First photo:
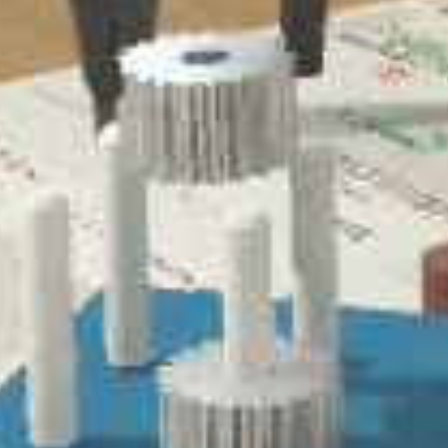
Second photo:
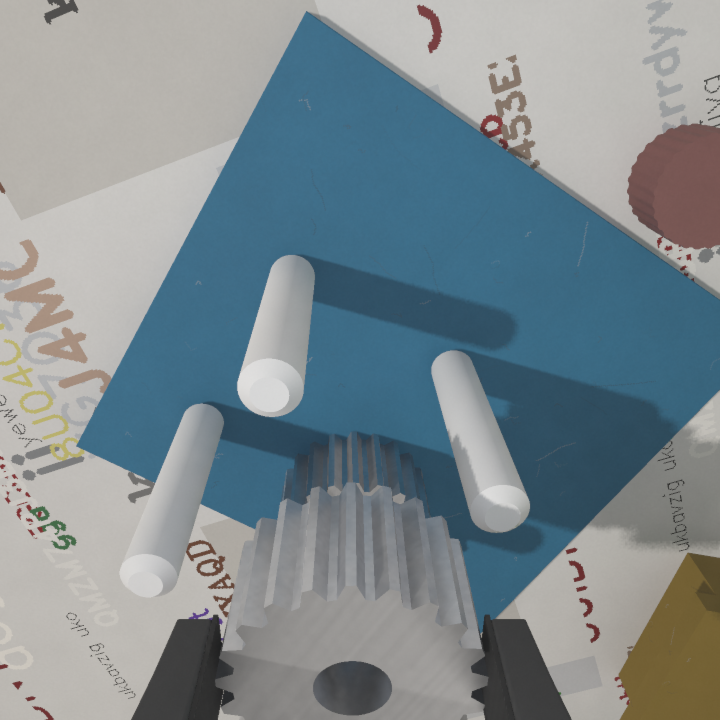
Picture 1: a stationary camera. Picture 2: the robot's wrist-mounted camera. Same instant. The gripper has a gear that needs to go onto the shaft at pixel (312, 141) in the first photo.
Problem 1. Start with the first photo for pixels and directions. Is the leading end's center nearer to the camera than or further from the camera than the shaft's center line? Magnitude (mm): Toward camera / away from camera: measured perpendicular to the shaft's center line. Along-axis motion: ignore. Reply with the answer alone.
14.8 mm nearer

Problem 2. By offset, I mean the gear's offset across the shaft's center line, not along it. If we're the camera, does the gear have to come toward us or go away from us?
away from us

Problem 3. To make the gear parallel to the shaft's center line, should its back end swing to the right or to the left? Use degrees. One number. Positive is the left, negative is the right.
-1.0
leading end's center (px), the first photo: (208, 156)
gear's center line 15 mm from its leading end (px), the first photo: (205, 86)
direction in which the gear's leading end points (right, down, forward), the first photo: [0.03, 0.98, 0.19]
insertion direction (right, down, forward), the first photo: [0.02, 0.98, 0.19]
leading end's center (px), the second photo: (352, 575)
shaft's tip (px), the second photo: (502, 517)
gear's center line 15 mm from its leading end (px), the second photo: (352, 650)
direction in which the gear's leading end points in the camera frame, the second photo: [0.00, -0.43, 0.90]
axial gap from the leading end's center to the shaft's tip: 2.5 mm
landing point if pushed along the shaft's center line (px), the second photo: (352, 564)
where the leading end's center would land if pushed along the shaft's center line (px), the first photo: (209, 167)
